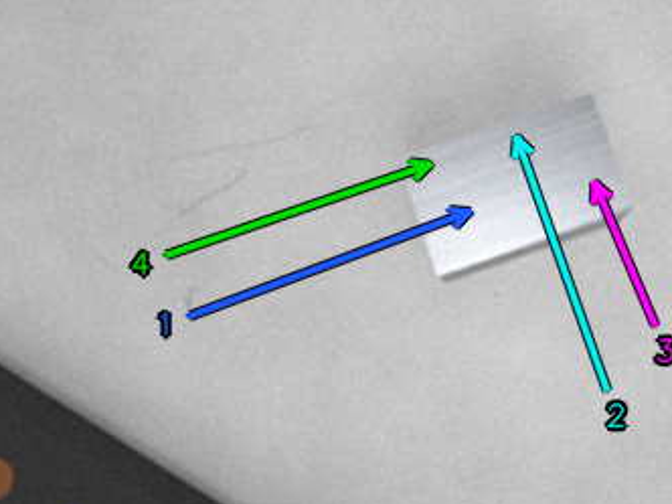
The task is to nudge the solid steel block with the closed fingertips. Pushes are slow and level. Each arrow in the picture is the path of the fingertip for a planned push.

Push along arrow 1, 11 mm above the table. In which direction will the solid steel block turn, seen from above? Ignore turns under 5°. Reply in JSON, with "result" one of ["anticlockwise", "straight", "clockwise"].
{"result": "straight"}
